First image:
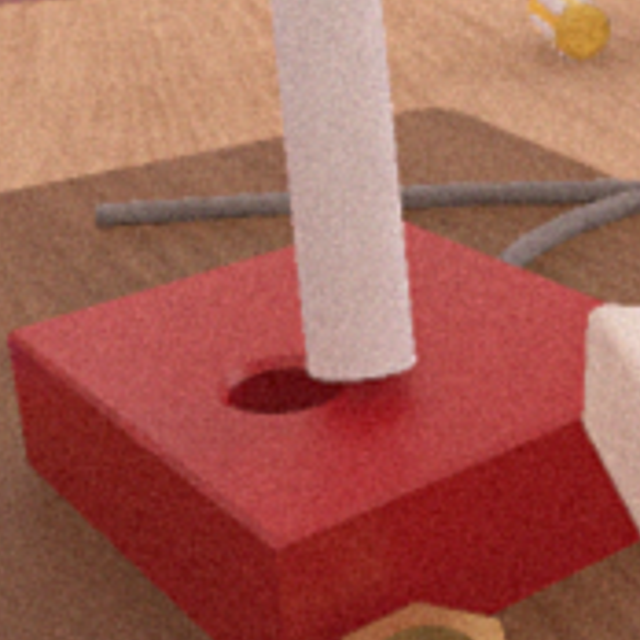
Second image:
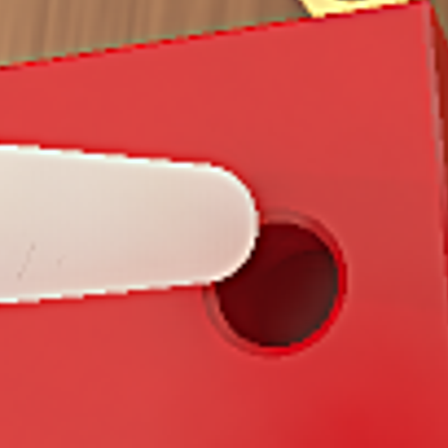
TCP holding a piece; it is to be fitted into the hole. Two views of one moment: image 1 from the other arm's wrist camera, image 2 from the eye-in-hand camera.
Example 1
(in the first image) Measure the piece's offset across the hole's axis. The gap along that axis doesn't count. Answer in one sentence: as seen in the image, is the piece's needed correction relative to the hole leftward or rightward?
Its needed correction is leftward.
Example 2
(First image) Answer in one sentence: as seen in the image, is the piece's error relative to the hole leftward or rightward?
Its error is rightward.
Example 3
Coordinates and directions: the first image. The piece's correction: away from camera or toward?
Away from the camera.
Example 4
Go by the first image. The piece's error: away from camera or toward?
Toward the camera.
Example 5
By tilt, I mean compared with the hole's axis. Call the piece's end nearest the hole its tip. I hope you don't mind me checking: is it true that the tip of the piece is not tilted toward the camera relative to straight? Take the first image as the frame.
No
